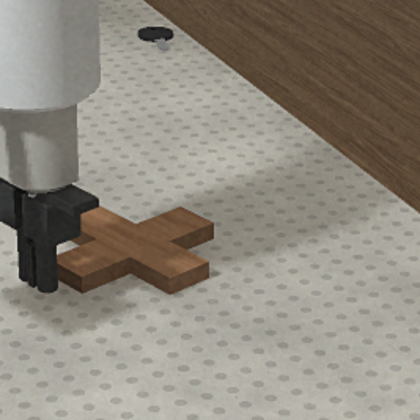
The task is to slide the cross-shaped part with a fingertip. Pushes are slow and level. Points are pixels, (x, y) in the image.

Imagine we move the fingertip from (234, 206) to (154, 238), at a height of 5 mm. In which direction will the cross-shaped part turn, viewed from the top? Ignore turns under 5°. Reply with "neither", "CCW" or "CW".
neither

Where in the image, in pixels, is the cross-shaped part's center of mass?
(133, 248)
